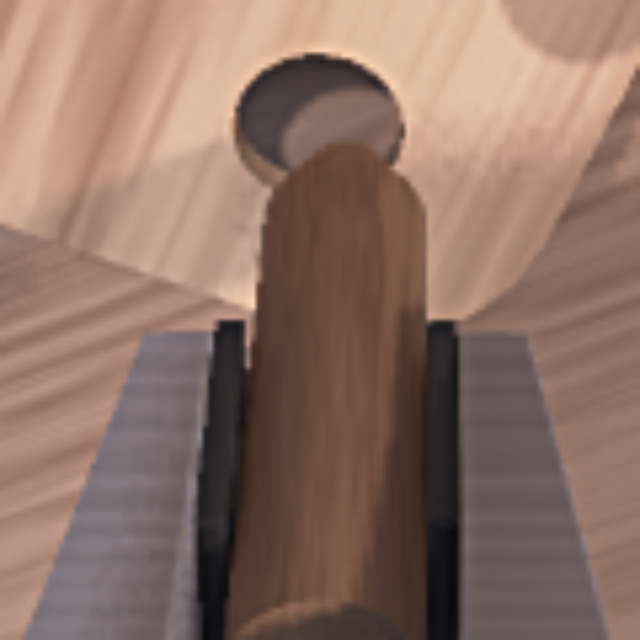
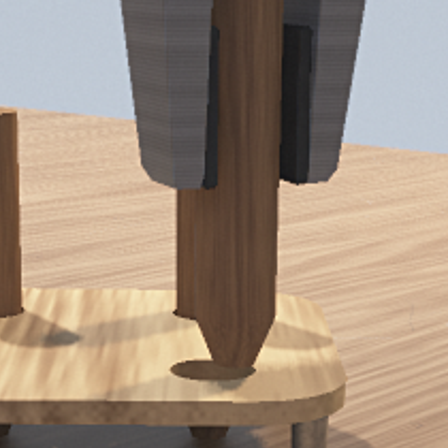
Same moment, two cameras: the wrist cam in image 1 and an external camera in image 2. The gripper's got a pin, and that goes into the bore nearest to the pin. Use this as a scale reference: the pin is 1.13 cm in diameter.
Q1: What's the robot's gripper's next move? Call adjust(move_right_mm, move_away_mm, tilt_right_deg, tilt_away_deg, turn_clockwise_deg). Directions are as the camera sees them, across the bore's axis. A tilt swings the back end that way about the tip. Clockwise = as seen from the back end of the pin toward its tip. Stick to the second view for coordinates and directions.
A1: adjust(-3.0, 1.7, 0, 0, 0)
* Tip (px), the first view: (347, 174)
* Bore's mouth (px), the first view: (318, 129)
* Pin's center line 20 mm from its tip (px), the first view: (340, 336)
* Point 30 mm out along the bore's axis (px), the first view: (302, 378)
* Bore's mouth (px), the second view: (212, 369)
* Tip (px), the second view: (234, 362)
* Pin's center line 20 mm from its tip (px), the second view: (236, 219)
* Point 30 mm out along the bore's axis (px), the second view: (215, 154)
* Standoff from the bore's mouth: 1.5 mm
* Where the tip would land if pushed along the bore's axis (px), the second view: (233, 373)
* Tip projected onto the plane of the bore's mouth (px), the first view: (348, 163)
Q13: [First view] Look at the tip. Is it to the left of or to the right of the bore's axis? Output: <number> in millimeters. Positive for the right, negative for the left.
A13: 2.2
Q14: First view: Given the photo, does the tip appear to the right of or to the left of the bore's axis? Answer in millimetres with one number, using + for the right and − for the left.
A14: 2.2
